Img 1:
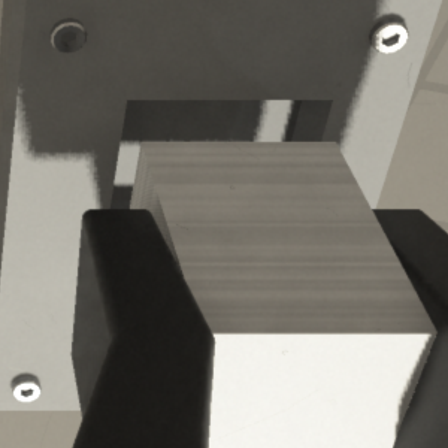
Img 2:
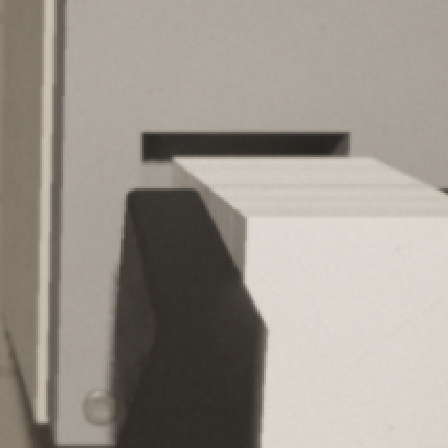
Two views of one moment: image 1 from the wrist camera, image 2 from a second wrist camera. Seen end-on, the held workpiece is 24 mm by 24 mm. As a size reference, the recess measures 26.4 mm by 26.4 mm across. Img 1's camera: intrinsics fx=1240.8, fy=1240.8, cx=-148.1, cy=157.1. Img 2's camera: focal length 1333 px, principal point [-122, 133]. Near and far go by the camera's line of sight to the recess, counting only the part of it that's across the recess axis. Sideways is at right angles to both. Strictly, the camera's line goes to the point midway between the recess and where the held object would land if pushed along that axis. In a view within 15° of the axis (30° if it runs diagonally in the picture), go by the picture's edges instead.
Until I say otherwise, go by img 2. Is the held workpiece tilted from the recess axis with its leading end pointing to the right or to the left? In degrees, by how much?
0.0 degrees

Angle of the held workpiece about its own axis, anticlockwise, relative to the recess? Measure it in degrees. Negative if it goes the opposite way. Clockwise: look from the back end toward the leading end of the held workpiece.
0.0

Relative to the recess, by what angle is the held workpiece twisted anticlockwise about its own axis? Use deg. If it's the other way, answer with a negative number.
0.0

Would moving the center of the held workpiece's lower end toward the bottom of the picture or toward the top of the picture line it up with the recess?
up
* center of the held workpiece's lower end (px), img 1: [220, 216]
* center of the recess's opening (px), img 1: [212, 182]
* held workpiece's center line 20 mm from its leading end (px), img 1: [261, 326]
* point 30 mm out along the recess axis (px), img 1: [273, 340]
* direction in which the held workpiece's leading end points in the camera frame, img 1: [0.00, -0.60, 0.80]
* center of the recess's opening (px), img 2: [241, 233]
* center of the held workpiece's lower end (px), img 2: [267, 254]
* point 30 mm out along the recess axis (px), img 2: [317, 299]
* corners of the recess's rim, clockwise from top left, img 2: [141, 131], [350, 131], [338, 332], [135, 332]
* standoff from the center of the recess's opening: 8.3 mm
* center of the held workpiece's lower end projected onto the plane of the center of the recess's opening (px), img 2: [248, 238]
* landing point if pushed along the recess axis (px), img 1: [206, 177]

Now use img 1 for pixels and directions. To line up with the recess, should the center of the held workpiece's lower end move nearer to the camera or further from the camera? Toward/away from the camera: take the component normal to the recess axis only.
further

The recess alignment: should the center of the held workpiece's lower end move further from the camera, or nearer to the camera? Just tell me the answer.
further

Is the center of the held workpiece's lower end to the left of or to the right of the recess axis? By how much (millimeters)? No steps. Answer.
0.6 mm left
